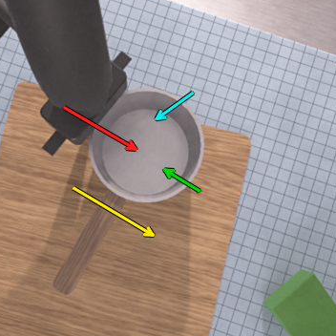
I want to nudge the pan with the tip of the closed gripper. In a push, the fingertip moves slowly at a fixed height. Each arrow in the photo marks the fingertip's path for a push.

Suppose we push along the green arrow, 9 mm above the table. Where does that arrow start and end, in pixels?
From (199, 190) to (165, 170)

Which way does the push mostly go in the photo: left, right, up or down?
left

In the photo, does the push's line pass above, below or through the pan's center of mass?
Through it

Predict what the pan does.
It slides along with almost no turn.
